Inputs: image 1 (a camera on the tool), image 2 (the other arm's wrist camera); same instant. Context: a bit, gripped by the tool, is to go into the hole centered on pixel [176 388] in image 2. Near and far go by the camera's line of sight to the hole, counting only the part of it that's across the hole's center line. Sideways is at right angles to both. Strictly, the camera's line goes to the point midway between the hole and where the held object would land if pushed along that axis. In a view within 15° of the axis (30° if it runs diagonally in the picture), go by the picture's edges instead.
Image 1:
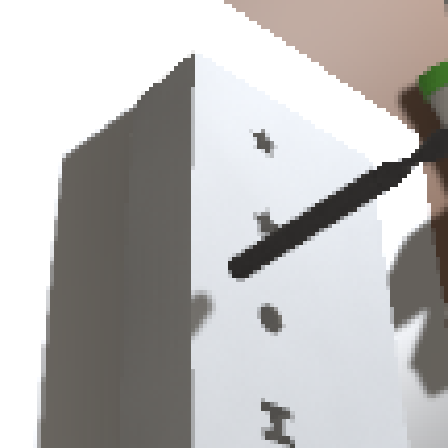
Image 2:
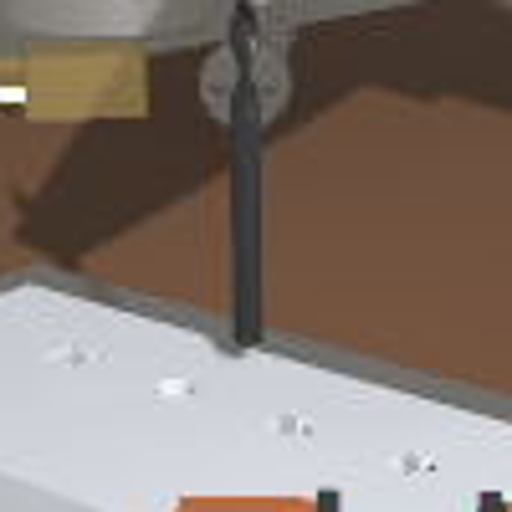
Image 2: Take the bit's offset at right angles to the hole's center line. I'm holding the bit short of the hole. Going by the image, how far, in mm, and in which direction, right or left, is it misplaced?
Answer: 9 mm, right
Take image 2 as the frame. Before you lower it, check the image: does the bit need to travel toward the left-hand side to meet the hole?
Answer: Yes
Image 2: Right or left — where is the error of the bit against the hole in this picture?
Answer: Right
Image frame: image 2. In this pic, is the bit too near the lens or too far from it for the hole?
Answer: Too far
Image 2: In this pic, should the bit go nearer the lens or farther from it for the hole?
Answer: Nearer
